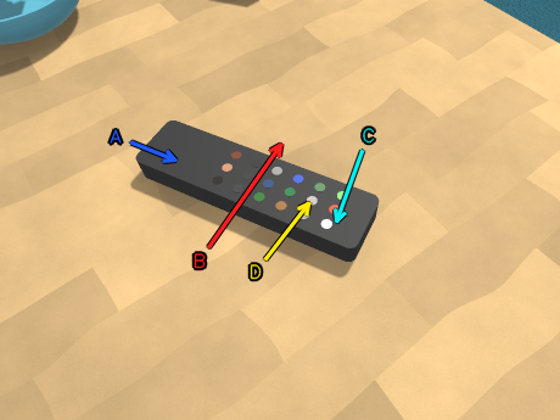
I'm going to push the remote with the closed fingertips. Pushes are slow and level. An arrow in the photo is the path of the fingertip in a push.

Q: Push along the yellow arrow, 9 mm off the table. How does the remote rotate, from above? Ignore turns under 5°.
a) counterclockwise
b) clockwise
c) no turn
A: a
